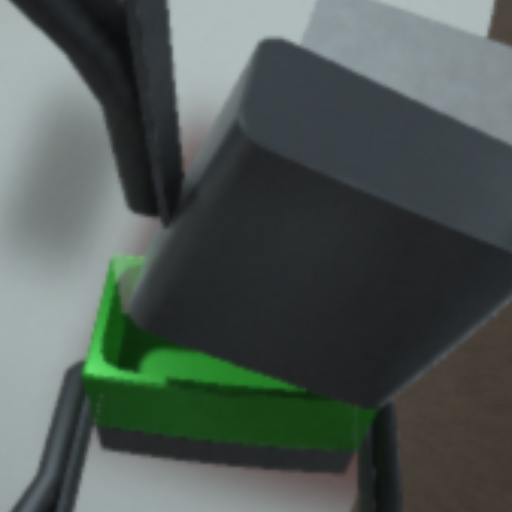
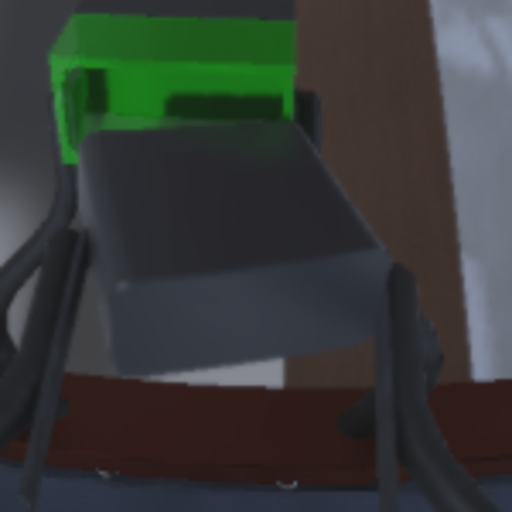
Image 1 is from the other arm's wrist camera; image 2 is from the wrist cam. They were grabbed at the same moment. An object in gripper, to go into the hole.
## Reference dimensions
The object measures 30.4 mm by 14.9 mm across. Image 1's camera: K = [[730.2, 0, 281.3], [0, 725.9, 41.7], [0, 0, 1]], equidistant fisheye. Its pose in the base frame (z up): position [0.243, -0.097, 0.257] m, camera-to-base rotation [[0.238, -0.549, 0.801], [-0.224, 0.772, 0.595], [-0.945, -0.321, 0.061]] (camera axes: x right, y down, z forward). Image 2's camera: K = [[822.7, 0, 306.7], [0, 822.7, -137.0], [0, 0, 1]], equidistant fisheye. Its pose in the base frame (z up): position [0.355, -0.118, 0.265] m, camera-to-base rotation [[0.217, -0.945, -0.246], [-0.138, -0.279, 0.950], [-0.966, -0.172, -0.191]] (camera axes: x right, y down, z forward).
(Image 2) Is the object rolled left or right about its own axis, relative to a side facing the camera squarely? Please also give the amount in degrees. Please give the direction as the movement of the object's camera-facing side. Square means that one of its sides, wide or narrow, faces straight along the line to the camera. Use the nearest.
21 degrees right
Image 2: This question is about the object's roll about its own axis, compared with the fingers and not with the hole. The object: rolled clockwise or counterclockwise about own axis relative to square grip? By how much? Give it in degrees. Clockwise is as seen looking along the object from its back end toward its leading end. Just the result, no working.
1 degree counterclockwise
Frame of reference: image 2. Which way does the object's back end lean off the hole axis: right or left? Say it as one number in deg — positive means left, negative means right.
-19
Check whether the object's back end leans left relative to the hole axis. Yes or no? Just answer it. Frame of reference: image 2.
No
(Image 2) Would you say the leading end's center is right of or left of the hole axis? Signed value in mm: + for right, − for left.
+4.1
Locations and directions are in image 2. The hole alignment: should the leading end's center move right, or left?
Left
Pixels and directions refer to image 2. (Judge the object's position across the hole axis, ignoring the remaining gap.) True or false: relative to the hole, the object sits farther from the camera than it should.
True
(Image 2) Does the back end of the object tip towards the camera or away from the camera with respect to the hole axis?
Towards
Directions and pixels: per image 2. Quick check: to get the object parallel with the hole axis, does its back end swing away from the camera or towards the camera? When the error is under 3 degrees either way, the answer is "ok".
Away
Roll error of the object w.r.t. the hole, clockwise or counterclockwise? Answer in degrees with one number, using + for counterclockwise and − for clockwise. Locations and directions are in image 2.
-6
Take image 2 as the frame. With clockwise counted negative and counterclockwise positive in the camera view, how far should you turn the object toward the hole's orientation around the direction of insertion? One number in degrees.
+6°
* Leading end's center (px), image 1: (268, 320)
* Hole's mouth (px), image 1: (236, 328)
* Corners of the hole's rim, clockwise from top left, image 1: (120, 261), (363, 286), (366, 394), (95, 366)
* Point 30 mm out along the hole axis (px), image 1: (254, 156)
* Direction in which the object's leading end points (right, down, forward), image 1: [-0.42, 0.74, 0.52]
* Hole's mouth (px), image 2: (171, 120)
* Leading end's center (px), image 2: (191, 171)
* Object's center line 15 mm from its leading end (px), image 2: (219, 239)
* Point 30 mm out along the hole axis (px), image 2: (136, 261)
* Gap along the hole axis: 7.7 mm
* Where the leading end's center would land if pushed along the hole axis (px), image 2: (197, 140)
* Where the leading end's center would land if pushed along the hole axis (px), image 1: (263, 353)
